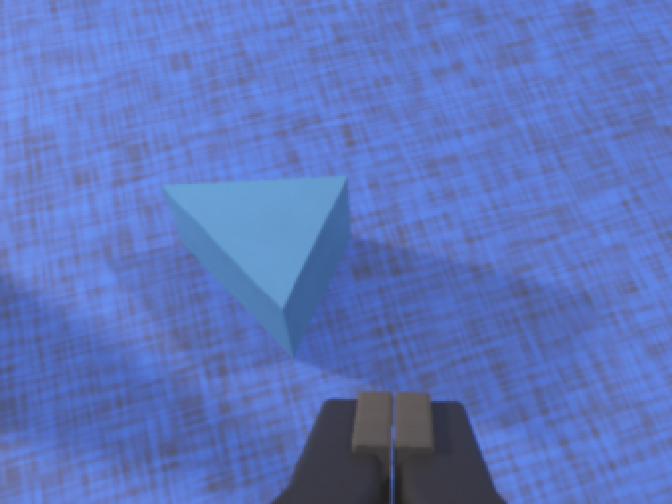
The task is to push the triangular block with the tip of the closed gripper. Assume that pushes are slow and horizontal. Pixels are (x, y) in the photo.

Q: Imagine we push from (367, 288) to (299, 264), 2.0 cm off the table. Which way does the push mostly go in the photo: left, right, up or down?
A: left

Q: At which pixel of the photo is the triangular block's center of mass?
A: (269, 251)

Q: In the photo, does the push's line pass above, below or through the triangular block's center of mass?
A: Through it

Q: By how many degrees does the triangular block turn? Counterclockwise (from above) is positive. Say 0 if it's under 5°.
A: 0
